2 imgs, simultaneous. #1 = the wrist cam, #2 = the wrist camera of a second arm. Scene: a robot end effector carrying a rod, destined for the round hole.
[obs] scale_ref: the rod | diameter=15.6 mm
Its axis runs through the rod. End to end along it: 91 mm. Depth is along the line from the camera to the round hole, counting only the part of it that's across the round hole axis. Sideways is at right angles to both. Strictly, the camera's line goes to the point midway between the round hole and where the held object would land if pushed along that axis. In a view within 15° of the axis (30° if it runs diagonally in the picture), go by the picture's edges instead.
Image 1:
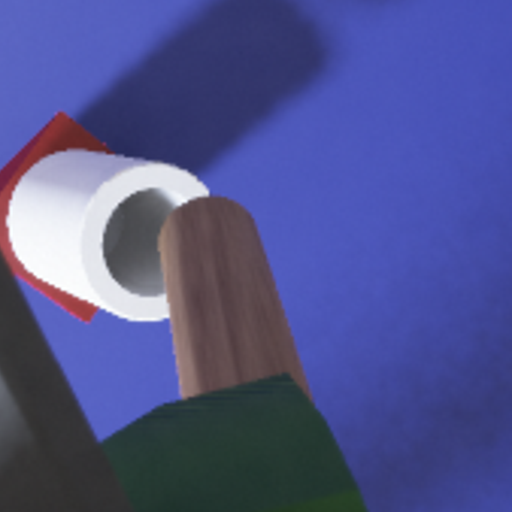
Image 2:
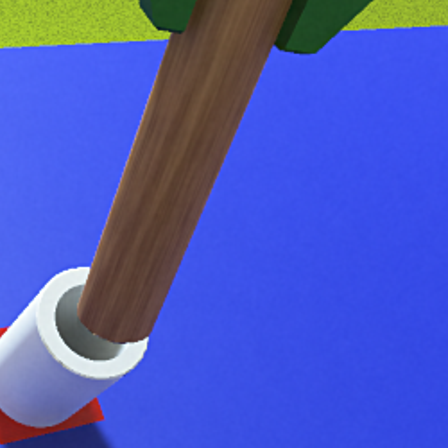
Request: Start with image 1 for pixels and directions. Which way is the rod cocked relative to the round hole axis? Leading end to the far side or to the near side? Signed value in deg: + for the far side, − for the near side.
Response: 14

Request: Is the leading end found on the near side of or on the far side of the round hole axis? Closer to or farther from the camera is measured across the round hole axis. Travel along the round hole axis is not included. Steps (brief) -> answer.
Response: Image 1: leading end at (208, 237), round hole at (153, 242)
Image 2: leading end at (112, 322), round hole at (94, 322)
Let g be the gap along the axis, d the offset away from image 1's camera, and s the offset downward in image 1
s ≈ -3.2 mm
In image 1 it looks 7.9 mm out along the axis: 0.43 g + 0.9 d + 0.02 s = 7.9
In image 2 it looks 2.6 mm out along the axis: 0.55 g - 0.83 d + 0.11 s = 2.6
Solving: g = 10.9 mm, d = 3.7 mm
Answer: far side
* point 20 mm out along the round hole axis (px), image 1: (209, 259)
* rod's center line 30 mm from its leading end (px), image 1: (231, 336)
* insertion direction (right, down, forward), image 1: [-0.48, -0.13, 0.87]
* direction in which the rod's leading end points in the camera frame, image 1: [-0.13, -0.44, 0.89]
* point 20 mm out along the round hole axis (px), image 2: (136, 282)
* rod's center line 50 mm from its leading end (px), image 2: (202, 88)
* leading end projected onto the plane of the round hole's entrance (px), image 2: (90, 342)
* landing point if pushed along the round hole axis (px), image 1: (178, 229)

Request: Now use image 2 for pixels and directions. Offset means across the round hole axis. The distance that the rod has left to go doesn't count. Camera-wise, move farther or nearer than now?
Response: Farther

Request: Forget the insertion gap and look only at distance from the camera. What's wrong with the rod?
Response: Too close to the camera.
